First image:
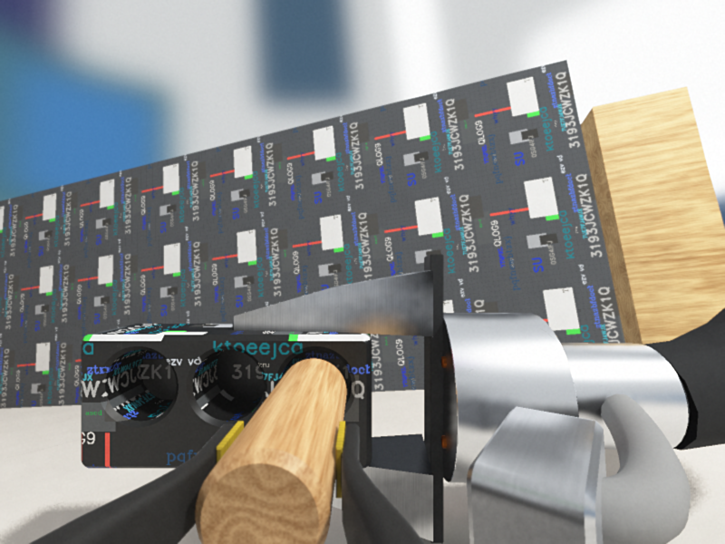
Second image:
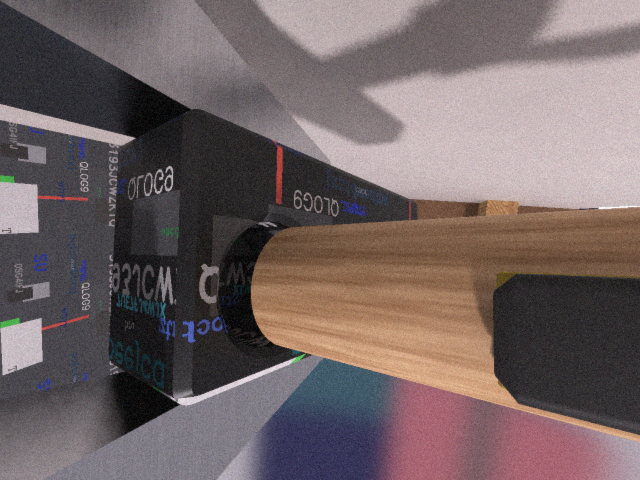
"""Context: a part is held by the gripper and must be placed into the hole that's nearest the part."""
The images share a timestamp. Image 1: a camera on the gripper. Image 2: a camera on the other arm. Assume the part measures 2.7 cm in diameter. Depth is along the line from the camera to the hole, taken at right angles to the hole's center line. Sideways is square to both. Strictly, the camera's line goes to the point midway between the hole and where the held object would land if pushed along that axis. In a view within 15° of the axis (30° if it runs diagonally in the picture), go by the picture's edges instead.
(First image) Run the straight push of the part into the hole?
Yes. It's lined up and straight, so slide it straight in.
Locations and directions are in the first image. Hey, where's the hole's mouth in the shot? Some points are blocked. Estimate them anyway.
(315,386)
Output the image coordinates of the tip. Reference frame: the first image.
(314,390)
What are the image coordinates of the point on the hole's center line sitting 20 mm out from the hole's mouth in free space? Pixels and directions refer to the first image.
(307,405)
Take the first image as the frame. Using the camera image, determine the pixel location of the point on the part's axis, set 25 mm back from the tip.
(303,416)
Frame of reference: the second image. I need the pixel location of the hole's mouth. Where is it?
(277,283)
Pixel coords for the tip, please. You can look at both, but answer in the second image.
(290,285)
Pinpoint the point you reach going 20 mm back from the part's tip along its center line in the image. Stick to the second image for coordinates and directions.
(366,292)
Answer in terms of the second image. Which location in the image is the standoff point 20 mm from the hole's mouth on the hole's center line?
(348,290)
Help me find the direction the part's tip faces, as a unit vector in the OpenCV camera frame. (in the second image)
[-0.80, 0.02, 0.60]
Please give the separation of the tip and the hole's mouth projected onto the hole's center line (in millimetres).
4
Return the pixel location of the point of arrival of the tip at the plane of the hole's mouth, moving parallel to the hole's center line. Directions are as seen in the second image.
(277,283)
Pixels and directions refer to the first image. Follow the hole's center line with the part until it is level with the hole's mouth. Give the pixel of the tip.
(315,386)
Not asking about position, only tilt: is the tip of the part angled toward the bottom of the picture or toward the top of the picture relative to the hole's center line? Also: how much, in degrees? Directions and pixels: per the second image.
0.0°
